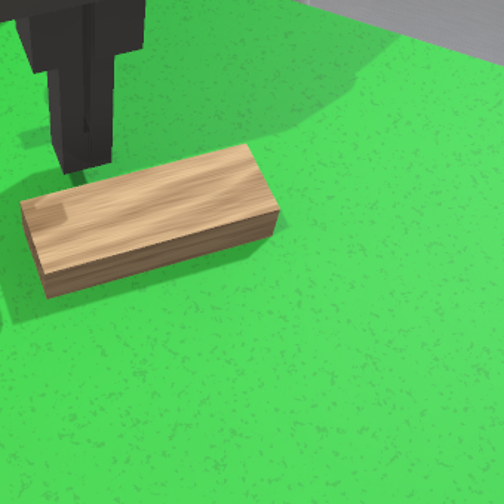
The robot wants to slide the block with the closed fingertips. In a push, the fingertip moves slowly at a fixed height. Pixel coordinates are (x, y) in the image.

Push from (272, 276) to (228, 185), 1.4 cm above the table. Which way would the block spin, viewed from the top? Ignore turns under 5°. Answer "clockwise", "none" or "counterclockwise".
counterclockwise
